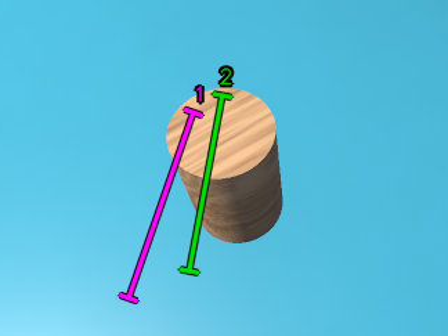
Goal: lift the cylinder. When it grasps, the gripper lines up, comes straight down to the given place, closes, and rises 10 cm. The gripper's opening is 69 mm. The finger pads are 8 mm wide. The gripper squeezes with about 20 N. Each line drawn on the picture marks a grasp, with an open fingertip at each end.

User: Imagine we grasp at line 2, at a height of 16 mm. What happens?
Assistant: It's held firmly, and lifts cleanly.
